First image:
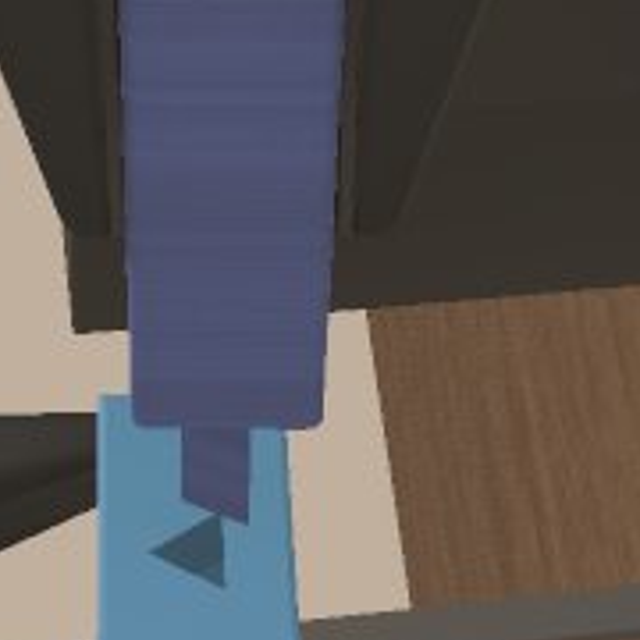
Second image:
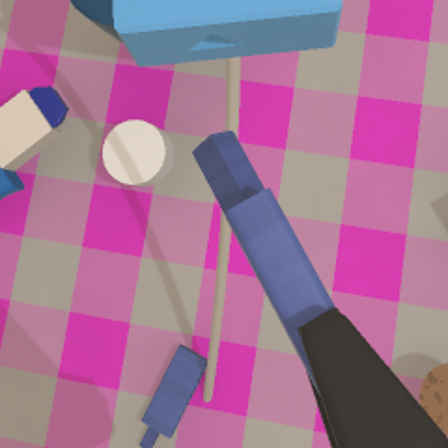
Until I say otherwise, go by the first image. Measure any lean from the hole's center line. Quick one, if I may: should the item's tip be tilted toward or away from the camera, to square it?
Away

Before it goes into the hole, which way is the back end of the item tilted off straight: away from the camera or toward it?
The back end is tilted 23° away from the camera.

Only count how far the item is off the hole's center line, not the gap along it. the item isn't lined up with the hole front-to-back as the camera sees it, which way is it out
forward, toward the camera

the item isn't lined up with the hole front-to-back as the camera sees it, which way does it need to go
back, away from the camera

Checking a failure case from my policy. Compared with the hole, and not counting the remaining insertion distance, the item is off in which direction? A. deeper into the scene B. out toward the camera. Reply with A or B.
B

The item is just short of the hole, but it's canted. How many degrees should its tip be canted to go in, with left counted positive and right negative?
-2°

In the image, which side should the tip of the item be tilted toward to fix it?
Right

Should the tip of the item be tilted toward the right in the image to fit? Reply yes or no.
yes

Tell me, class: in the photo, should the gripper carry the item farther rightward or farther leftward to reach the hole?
It should carry it farther leftward.
